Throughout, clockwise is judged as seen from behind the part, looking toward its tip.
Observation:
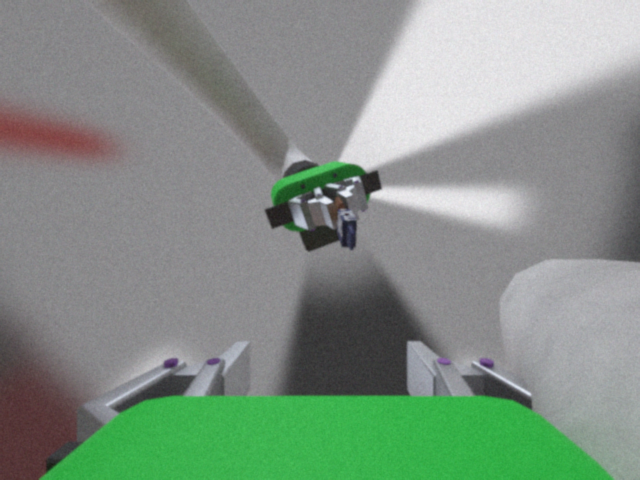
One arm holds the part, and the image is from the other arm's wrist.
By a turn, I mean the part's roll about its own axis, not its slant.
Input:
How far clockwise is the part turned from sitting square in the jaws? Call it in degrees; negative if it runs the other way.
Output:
-17

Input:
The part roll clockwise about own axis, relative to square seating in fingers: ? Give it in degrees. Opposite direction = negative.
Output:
-17
